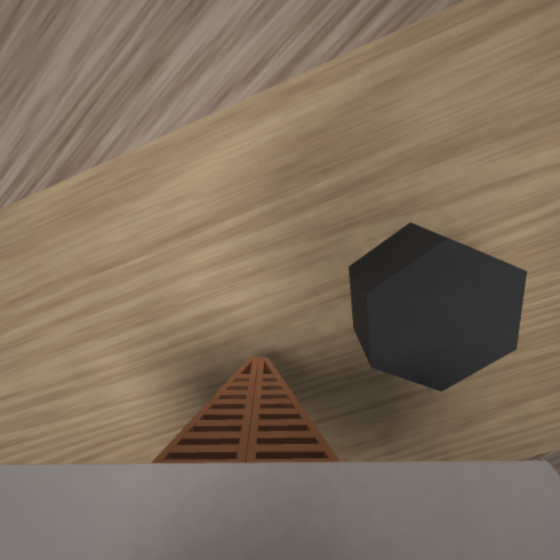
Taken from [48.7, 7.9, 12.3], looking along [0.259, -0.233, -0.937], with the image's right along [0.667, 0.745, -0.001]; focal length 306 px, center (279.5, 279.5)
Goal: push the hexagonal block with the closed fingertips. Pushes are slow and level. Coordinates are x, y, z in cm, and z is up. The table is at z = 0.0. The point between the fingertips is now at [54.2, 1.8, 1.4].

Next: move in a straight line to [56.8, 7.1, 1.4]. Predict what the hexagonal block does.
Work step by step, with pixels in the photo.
The push goes from [259, 368] to [397, 336].
In the photo, it goes mostly right.
The center of mass is at [425, 304].
The push's line passes below the center of mass.
Pushing right, below the center of mass, turns it counterclockwise.
Answer: It slides, and turns counterclockwise by about 15° (seen from above).
